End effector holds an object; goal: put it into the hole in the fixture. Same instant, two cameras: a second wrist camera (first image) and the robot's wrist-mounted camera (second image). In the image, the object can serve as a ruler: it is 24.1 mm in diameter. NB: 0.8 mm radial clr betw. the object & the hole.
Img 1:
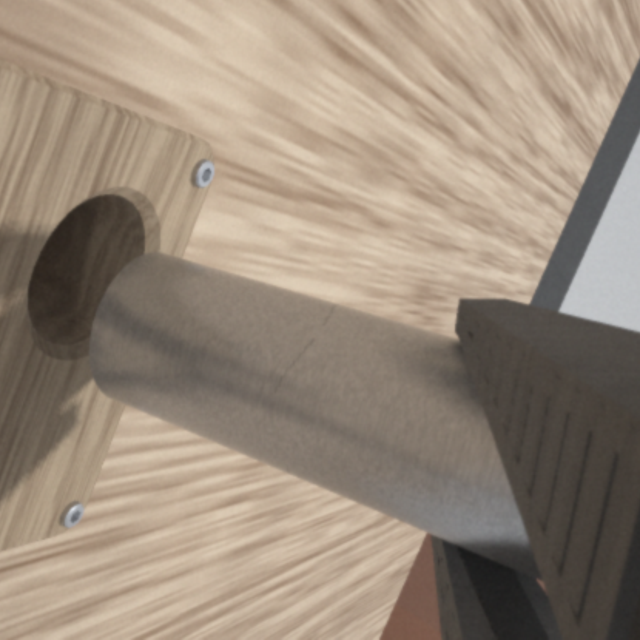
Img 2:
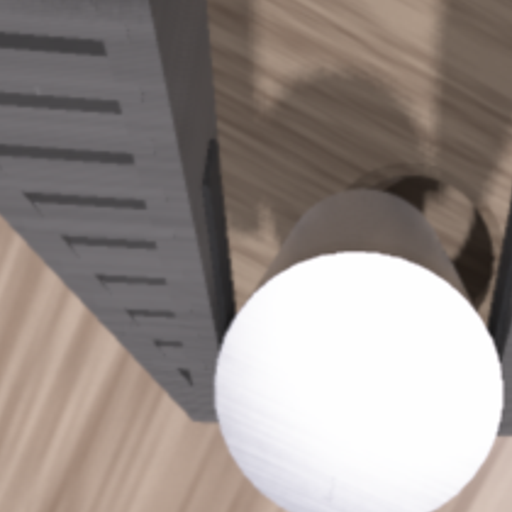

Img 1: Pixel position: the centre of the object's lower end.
(142, 327)

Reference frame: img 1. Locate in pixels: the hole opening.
(98, 275)

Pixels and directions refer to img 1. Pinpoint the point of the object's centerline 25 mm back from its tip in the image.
(278, 375)

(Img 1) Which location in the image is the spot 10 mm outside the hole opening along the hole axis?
(145, 300)

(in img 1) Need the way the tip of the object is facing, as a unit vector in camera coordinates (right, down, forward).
[-0.81, -0.24, 0.54]

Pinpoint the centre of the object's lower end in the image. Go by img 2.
(364, 274)

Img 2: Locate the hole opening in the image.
(411, 262)

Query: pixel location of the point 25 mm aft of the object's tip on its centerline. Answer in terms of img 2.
(363, 304)

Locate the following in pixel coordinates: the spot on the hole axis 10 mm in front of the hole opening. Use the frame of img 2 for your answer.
(404, 268)

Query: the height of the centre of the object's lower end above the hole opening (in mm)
8.8

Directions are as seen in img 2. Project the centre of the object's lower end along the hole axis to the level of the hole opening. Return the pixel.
(373, 268)

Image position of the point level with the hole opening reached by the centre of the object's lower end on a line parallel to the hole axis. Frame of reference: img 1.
(102, 304)

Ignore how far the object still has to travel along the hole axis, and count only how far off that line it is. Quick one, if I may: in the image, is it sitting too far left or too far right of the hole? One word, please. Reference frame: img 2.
left

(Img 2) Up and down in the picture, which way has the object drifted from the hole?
Down

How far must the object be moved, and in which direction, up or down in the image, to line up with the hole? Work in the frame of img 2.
1.0 mm up

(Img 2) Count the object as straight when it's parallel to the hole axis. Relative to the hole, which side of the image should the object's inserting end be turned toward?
Right

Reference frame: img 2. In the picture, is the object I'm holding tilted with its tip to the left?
Yes

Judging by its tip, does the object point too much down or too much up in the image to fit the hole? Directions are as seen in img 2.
up

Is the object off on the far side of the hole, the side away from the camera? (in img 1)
Yes

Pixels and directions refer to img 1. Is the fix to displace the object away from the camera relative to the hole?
No
